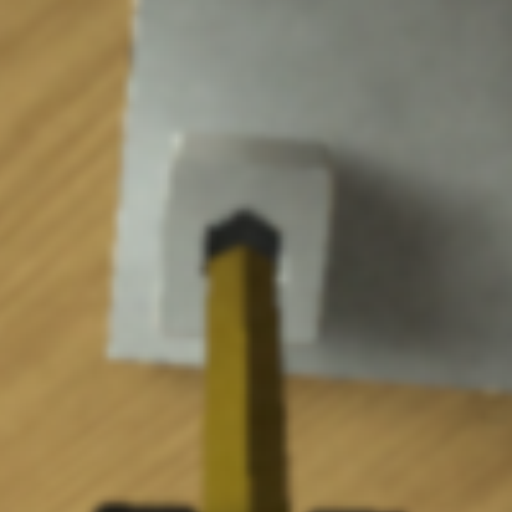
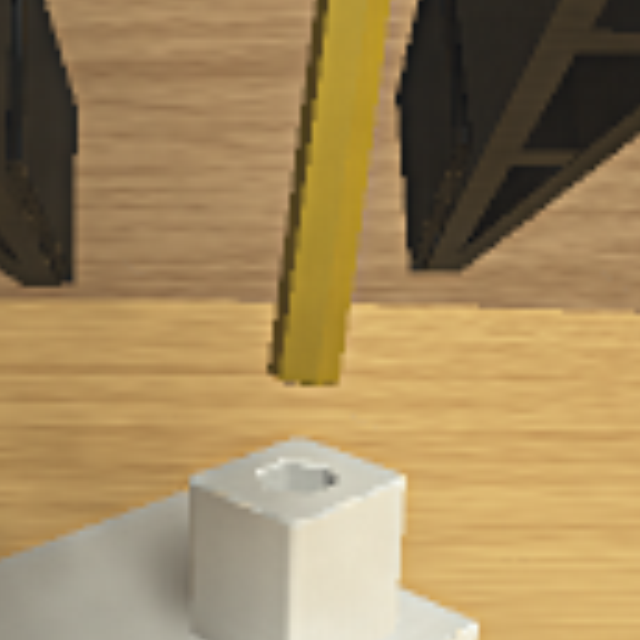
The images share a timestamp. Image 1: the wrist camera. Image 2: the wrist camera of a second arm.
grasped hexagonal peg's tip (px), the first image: (241, 281)
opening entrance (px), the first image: (244, 253)
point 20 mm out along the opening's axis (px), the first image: (241, 294)
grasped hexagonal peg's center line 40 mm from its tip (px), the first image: (244, 476)
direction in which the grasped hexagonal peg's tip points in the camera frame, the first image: [-0.04, -0.41, 0.91]
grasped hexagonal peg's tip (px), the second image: (302, 380)
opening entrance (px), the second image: (297, 476)
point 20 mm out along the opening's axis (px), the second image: (301, 306)
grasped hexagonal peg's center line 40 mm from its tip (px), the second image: (350, 20)
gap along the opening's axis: 11 mm
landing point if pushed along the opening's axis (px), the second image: (300, 475)
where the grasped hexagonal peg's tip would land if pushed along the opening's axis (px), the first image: (243, 258)

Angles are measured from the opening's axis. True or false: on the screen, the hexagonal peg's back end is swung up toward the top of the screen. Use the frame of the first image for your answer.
False

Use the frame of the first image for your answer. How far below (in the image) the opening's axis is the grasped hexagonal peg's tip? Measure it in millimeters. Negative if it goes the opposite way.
1

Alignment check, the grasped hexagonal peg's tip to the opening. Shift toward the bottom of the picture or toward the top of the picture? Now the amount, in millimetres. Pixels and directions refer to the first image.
up, 1 mm

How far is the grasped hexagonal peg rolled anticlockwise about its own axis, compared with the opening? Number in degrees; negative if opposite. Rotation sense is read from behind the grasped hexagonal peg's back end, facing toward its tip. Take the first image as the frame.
3.2

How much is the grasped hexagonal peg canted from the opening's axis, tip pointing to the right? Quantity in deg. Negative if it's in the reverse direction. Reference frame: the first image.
-1.1

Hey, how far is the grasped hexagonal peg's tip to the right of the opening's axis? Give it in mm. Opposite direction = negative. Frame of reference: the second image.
0
